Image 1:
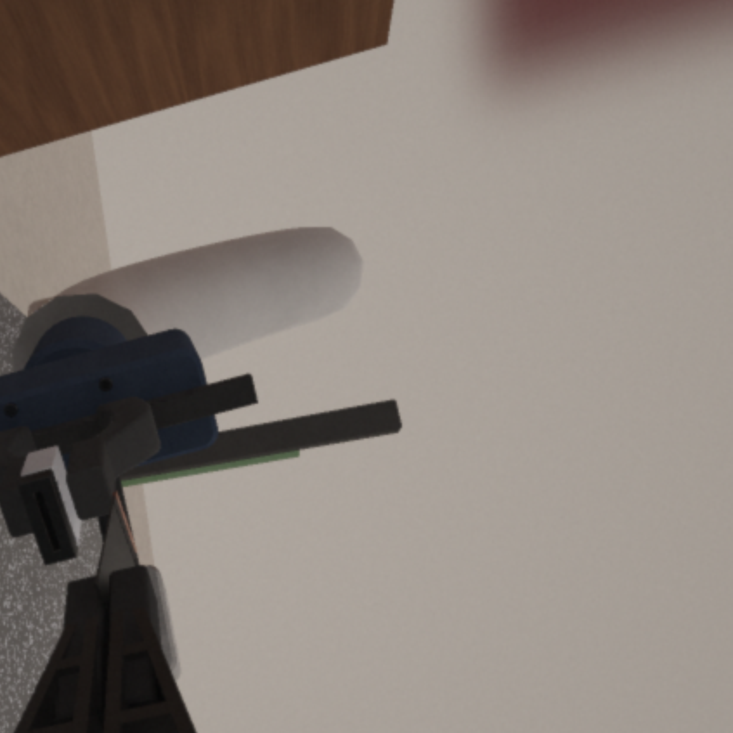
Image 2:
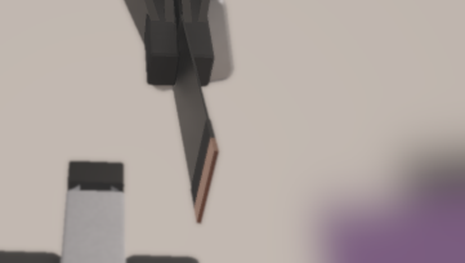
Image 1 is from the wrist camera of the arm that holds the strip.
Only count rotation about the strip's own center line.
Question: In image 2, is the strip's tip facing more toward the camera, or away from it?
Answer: Toward

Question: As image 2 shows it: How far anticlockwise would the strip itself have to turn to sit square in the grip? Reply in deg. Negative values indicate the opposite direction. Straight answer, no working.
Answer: 4

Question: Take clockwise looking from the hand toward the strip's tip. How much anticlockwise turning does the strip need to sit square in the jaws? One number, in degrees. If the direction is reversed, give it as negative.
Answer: -4
